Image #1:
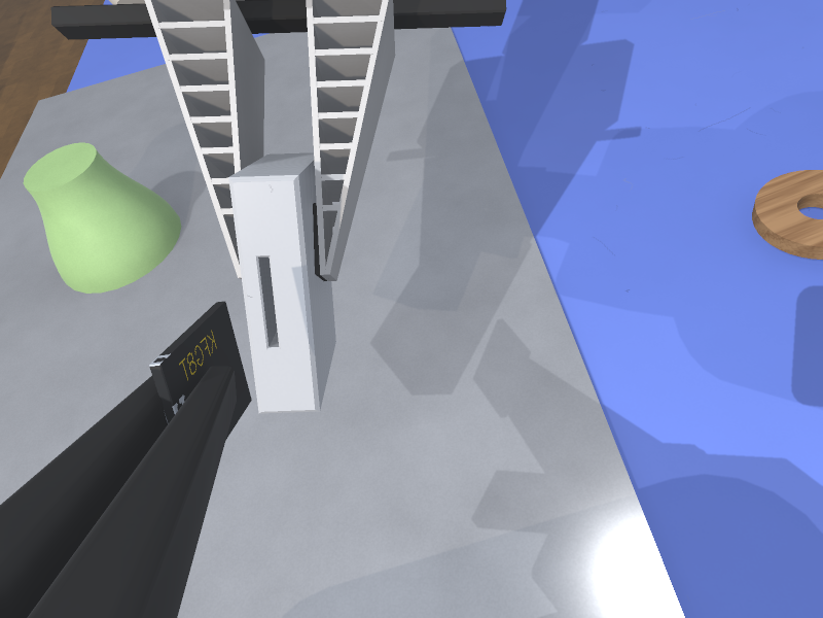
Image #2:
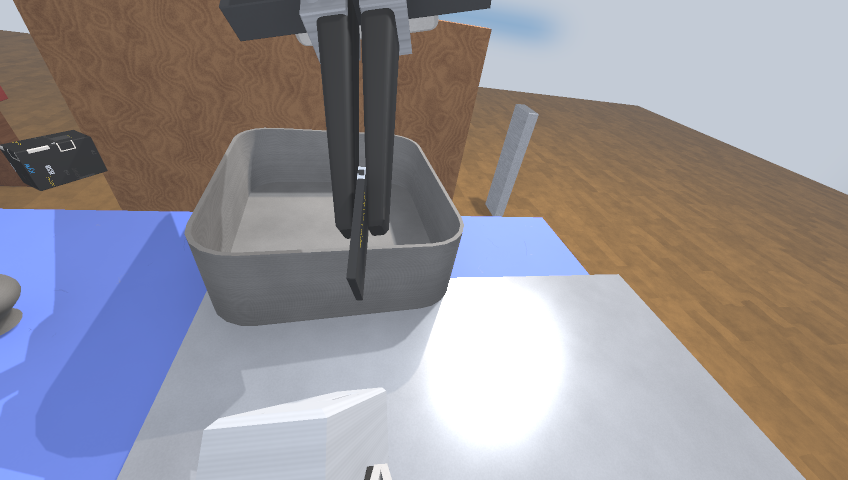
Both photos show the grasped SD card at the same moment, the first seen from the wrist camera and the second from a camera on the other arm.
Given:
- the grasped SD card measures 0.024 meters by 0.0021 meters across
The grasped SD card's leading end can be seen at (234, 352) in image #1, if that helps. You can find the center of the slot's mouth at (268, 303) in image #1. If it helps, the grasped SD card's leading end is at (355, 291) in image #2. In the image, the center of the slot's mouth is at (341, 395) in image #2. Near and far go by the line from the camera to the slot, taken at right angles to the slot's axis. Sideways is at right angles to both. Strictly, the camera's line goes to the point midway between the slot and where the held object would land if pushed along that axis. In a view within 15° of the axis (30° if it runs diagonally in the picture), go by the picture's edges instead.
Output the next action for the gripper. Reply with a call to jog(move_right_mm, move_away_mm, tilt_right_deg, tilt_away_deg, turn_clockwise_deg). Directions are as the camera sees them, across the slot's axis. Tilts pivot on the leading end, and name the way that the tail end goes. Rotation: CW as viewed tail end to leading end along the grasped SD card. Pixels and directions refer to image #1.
jog(1.1, -3.6, 4, -3, 7)

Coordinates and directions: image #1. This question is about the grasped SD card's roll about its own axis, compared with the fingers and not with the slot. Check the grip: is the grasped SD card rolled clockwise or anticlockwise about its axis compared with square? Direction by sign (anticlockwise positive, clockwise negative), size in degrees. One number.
+10

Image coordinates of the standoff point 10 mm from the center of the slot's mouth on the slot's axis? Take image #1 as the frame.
(260, 317)

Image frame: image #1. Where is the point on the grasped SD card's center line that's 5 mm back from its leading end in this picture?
(227, 361)

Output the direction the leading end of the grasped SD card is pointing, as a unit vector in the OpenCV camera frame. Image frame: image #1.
[0.08, -0.35, 0.93]

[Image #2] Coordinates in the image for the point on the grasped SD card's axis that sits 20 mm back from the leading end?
(361, 224)

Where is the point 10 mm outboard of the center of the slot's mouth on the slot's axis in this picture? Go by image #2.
(341, 350)

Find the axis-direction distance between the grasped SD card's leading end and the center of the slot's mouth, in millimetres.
25.2 mm

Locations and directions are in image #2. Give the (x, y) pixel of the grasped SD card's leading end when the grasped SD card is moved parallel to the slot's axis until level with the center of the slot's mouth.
(356, 393)

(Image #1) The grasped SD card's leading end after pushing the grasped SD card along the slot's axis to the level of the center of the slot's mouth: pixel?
(258, 313)

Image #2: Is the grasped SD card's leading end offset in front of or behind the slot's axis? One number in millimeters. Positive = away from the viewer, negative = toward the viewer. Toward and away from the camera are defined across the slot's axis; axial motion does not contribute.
+1.6

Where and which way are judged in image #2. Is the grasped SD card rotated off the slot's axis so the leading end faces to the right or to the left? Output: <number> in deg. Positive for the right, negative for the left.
-5

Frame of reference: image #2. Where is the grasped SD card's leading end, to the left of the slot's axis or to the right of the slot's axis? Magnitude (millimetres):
Right, 3.4 mm

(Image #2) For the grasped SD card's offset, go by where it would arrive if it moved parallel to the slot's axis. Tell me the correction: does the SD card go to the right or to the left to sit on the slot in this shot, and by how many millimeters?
To the left, 3.4 millimeters
